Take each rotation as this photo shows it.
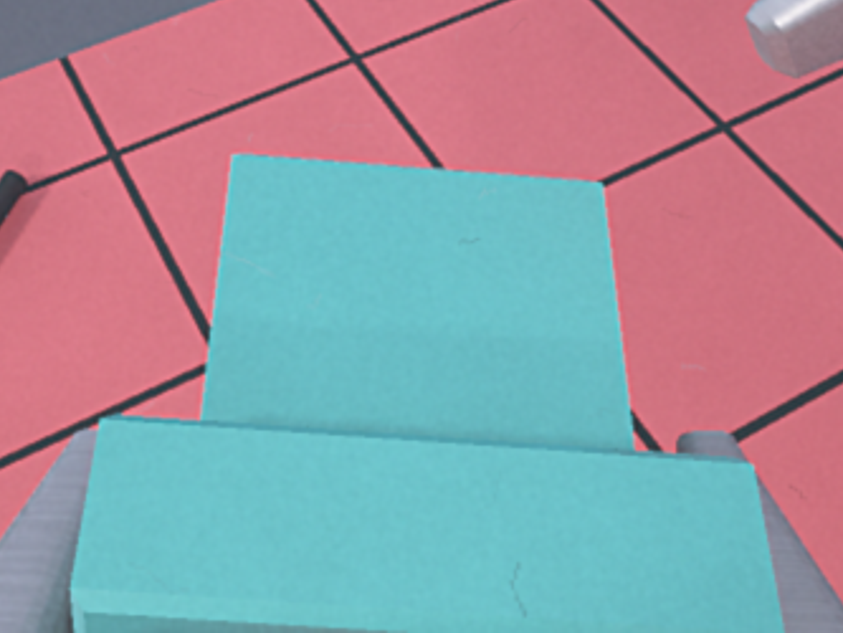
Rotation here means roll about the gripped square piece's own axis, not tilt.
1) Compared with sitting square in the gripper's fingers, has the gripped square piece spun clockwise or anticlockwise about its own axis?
clockwise

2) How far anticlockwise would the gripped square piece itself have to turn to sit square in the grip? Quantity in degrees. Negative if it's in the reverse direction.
8
